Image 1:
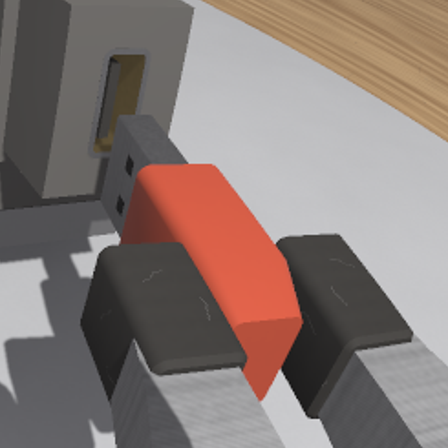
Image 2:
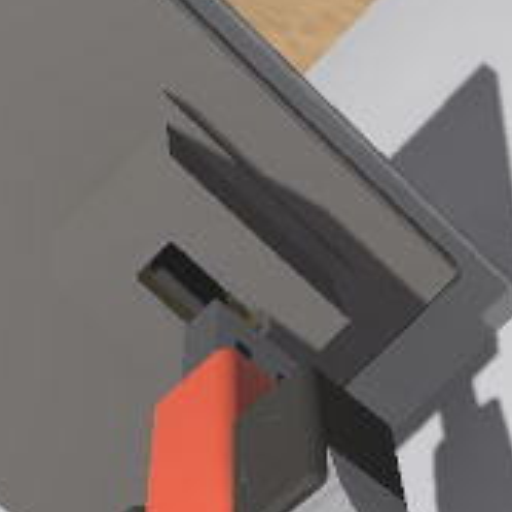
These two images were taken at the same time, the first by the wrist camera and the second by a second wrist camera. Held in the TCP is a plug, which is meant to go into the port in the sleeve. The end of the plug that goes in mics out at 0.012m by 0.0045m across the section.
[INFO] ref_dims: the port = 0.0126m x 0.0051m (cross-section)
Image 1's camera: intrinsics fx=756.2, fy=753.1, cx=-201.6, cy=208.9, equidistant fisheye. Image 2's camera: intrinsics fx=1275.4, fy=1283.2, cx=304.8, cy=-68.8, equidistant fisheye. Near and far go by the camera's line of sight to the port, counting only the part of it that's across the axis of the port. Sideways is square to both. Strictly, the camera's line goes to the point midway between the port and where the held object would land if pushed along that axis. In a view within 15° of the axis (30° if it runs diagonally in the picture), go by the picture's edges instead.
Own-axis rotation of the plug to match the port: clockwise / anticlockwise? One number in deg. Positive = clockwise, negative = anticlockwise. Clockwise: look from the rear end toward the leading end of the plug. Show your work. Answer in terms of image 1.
Across its leading end, its midline runs from (108, 159) to (142, 158)
Matched to the port, that would run from (108, 158) to (142, 159)
So it's rolled about 2° anticlockwise
Final answer: 2
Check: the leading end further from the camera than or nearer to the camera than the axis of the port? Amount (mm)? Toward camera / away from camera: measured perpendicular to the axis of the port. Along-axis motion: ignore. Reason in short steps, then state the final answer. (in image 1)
Image 1: leading end at (125, 158), port at (119, 104)
Image 2: leading end at (246, 349), port at (200, 301)
Let g be the gap along the axis, d the offset away from image 1's camera, and s the offset downward in image 1
s ≈ 4.3 mm
In image 1 it looks 4.7 mm out along the axis: 0.65 g + 0.76 d - 0.03 s = 4.7
In image 2 it looks 3.7 mm across the axis (right is positive): 1.0 d + 0.01 s = 3.7
Solving: g = 3.2 mm, d = 3.7 mm
Final answer: 3.7 mm further
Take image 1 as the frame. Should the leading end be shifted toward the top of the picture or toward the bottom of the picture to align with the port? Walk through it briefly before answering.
Leading end at (125, 158), port at (119, 104)
Gap along the axis ≈ 3.2 mm
Pushed straight in, it lands at (112, 146)
Its miss has a component of 35.4 px toward the bottom of the picture
Scale that way ≈ 8.24 px/mm
Offset = 35.4 / 8.24 = 4.3 mm
Final answer: up
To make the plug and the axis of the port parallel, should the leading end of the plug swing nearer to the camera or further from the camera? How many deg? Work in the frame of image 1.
5° nearer
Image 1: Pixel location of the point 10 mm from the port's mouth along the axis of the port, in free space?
(164, 143)
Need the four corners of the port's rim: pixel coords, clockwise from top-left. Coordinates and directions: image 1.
(109, 54), (146, 54), (127, 150), (92, 152)
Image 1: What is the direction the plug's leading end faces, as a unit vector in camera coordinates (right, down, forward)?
[0.00, -0.58, 0.82]
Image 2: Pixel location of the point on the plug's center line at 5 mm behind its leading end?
(247, 377)
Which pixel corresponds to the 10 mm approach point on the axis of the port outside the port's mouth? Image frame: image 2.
(206, 342)
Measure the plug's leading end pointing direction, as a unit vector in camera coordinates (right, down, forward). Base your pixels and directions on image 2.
[-0.05, -0.23, 0.97]
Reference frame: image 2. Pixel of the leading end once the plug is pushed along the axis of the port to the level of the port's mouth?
(243, 336)
